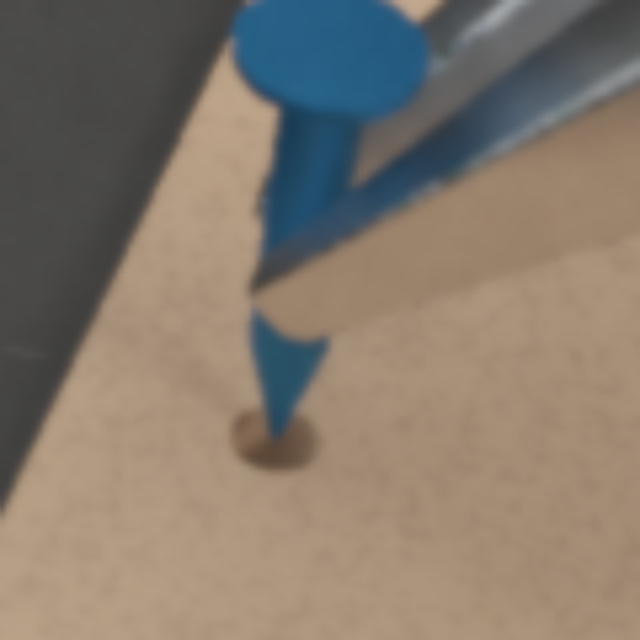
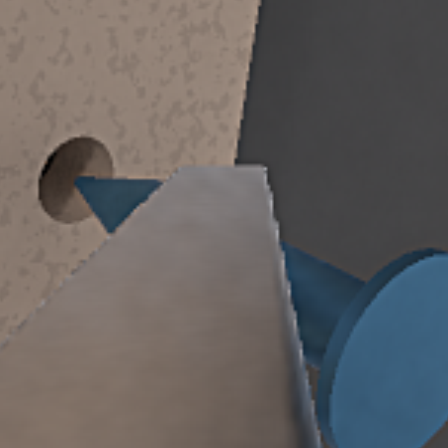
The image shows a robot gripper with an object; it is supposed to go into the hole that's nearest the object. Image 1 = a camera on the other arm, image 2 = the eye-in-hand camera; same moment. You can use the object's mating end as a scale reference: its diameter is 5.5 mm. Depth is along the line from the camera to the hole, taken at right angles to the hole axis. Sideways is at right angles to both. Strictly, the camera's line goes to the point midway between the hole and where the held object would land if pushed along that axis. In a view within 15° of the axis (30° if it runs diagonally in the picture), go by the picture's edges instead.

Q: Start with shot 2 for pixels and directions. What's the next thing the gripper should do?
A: It's lined up and straight, so slide it straight in.
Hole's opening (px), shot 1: (274, 439)
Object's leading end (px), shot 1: (275, 435)
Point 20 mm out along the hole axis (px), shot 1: (308, 199)
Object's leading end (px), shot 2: (79, 181)
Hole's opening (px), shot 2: (76, 180)
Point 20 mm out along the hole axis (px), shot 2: (264, 284)
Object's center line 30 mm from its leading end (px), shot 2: (395, 354)
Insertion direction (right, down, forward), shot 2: [-0.71, -0.31, 0.63]
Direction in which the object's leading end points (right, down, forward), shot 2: [-0.71, -0.31, 0.63]
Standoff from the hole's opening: 0 mm
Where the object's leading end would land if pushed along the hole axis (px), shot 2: (76, 180)
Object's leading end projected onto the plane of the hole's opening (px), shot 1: (274, 439)
